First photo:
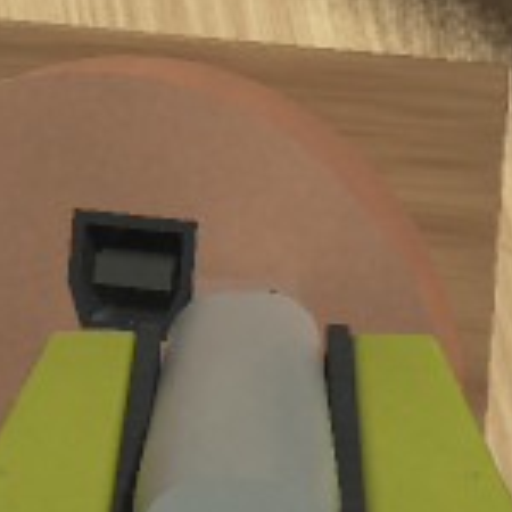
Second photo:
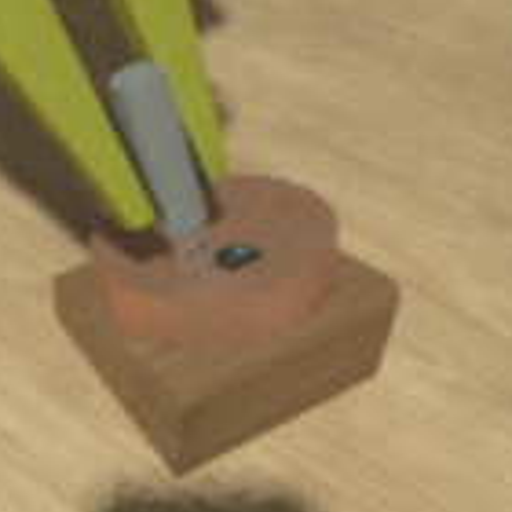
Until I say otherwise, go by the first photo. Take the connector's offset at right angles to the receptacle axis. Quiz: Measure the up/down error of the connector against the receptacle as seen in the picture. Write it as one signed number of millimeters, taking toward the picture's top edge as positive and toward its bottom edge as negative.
-3.3 mm

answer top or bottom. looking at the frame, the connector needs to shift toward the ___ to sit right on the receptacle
top

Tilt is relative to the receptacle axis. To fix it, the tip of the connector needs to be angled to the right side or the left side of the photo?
It needs to be angled to the right side.

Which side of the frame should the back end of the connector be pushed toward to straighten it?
Left

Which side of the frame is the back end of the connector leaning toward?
Right

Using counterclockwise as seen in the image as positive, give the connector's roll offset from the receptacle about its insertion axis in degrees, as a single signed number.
3

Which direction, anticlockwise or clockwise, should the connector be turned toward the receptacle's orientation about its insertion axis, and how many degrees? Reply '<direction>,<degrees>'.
clockwise,3

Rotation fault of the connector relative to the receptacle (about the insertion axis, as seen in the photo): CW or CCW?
CCW

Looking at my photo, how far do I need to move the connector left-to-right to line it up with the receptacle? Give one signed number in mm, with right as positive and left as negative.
-9.6 mm

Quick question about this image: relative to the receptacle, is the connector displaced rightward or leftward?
It's displaced rightward.
